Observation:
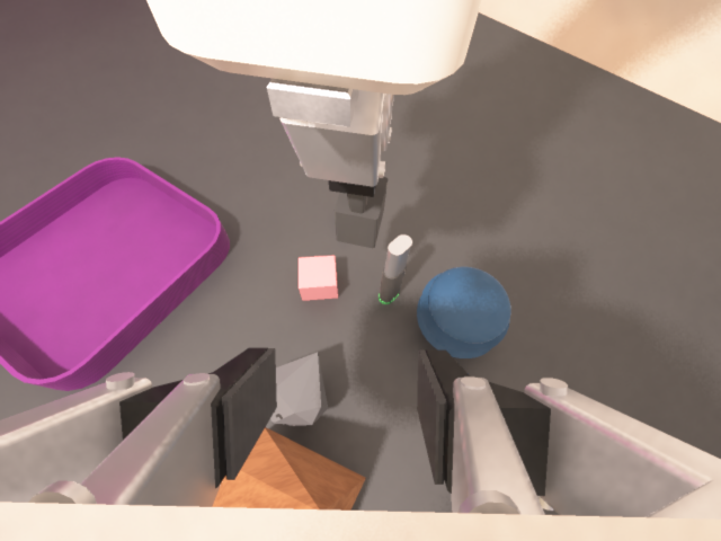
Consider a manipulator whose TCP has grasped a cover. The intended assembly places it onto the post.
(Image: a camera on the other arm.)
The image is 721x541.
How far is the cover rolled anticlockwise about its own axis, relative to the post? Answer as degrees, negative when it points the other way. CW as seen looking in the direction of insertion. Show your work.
Across its leading end, its midline runs from (342, 221) to (379, 228)
Matched to the post, that would run from (347, 213) to (374, 236)
So it's rolled about 33° anticlockwise
Final answer: 33
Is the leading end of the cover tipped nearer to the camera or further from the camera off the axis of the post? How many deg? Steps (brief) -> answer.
Leading end at (360, 224)
20 mm back along its center line: (361, 199)
If it were straight, that would be at (361, 199)
The difference has a component of 0.0 px further from the camera
At about 1.59 px/mm, that's 0.0 / 1.59 = 0.0 mm
Its top leans asin(0.0 / 20) = 0° that way
Final answer: 0 degrees
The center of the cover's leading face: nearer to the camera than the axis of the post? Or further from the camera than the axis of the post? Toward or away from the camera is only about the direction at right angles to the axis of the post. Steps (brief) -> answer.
Leading end at (360, 224), post at (400, 244)
Gap along the axis ≈ 10.7 mm
Pushed straight on, it lands at (360, 236)
Its miss has a component of 3.2 px further from the camera
Scale that way ≈ 1.46 px/mm
Offset = 3.2 / 1.46 = 2.2 mm
Final answer: Further
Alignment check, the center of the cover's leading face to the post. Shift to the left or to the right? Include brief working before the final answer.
Leading end at (360, 224), post at (400, 244)
Gap along the axis ≈ 10.7 mm
Pushed straight on, it lands at (360, 236)
Its miss has a component of 40.9 px to the left
Scale that way ≈ 1.77 px/mm
Offset = 40.9 / 1.77 = 23.1 mm
Final answer: Right
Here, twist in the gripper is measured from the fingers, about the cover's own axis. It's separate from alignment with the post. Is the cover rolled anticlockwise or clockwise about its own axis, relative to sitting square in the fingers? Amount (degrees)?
4 degrees clockwise
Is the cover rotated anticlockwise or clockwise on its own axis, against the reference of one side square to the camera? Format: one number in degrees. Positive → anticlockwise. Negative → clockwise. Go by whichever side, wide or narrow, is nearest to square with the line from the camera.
-11
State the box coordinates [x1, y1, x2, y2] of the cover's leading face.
[335, 202, 384, 249]
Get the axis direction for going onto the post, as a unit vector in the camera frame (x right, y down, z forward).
[-0.04, 0.48, 0.88]
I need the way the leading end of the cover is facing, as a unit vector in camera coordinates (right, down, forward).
[-0.04, 0.48, 0.88]
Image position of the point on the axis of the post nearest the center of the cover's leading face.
(402, 233)
